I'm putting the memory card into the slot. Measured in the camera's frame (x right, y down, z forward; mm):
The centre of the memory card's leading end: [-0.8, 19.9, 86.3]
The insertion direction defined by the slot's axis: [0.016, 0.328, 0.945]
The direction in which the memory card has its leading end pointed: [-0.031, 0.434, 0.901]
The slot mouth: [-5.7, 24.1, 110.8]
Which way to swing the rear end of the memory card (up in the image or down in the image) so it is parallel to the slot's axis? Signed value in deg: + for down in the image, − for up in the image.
7
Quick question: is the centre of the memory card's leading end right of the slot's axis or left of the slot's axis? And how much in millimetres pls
5 mm right
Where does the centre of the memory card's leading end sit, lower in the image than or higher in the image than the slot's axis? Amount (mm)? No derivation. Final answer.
4 mm lower
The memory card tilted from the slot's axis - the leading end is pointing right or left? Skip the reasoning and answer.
left
